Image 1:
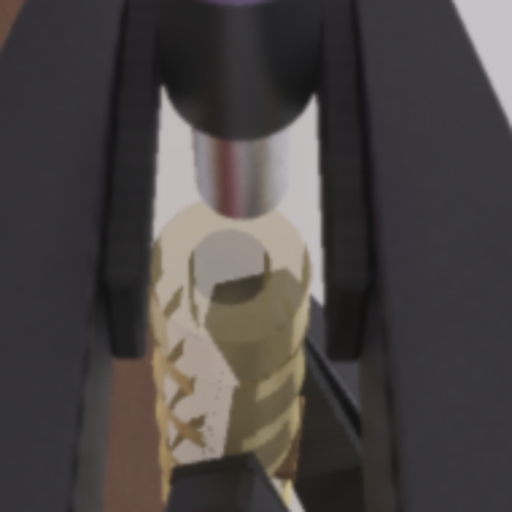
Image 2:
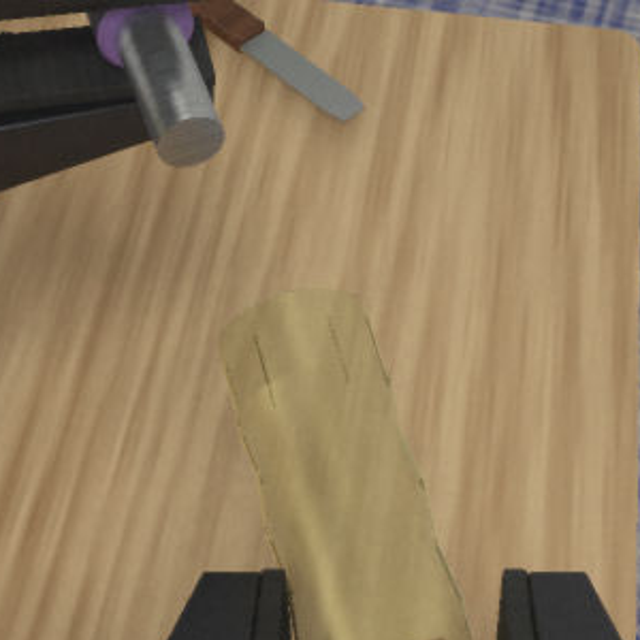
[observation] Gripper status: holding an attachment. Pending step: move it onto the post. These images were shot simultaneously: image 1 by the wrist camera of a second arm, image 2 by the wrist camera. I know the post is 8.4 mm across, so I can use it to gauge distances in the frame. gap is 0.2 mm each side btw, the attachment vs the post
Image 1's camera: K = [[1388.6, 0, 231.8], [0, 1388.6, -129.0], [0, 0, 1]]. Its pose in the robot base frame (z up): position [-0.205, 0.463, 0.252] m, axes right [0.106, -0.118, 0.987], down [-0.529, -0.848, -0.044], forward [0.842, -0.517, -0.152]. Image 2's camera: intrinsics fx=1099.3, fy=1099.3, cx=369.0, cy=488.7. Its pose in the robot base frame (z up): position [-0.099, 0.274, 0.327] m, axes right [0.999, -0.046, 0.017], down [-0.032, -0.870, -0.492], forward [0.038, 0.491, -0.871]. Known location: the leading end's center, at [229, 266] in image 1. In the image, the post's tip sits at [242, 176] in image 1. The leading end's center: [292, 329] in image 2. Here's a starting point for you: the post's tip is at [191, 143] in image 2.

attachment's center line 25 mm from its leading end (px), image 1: [228, 369]
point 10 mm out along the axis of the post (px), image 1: [243, 224]
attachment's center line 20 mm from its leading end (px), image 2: [339, 488]
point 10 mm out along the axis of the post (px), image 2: [218, 208]
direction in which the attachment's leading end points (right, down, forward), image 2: [-0.28, -0.90, 0.33]
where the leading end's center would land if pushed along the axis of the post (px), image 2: [216, 146]
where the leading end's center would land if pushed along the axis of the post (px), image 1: [224, 145]

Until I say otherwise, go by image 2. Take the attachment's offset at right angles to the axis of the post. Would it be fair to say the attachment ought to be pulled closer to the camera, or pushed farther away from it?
pulled

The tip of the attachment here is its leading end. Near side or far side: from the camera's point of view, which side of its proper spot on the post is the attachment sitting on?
Far side

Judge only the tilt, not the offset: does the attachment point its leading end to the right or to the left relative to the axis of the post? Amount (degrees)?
right, 5 deg

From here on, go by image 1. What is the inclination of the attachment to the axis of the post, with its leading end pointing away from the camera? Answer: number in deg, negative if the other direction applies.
5

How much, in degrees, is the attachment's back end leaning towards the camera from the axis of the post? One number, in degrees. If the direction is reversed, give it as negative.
5
